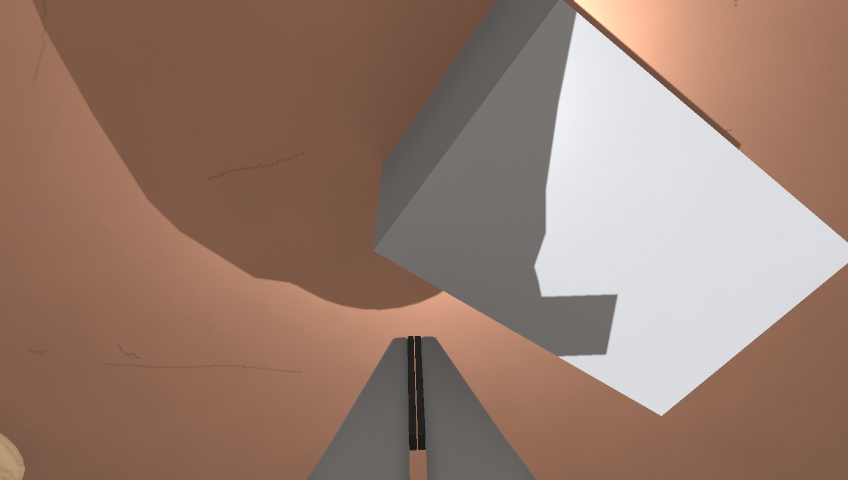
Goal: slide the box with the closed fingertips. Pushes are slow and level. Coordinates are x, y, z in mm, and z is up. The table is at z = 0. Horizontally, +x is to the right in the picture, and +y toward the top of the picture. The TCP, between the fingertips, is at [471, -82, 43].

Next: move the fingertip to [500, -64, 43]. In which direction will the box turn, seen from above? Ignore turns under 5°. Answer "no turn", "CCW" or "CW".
no turn
